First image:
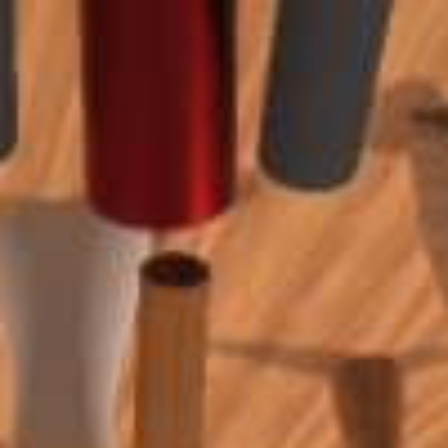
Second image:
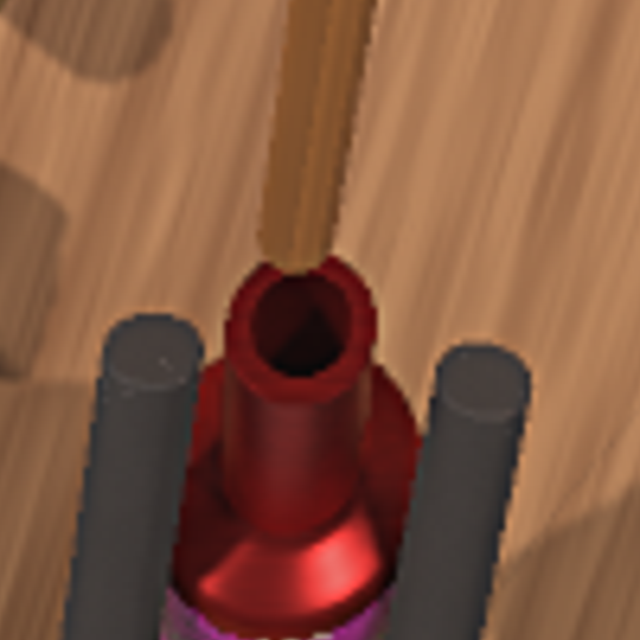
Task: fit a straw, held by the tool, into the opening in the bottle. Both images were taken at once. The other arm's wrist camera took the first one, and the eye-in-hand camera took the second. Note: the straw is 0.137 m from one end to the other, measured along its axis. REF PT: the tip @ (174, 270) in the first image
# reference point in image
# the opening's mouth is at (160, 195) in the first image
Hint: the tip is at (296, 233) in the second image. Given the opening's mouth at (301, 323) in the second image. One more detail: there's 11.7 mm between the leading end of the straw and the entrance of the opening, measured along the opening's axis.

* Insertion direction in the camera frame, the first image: [0.00, -0.93, -0.36]
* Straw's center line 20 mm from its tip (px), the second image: (312, 130)
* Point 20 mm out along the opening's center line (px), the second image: (310, 227)
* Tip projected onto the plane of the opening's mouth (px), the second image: (291, 289)
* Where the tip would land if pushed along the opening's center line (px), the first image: (174, 179)

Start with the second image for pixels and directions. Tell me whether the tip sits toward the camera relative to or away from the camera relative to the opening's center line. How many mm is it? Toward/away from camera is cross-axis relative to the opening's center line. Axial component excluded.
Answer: 3.7 mm away

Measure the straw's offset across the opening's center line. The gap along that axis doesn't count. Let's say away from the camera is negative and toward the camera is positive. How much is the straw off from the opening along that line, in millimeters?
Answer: -3.7 mm

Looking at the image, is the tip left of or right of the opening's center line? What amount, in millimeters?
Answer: 1.4 mm left

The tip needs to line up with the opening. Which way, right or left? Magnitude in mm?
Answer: 1.4 mm right
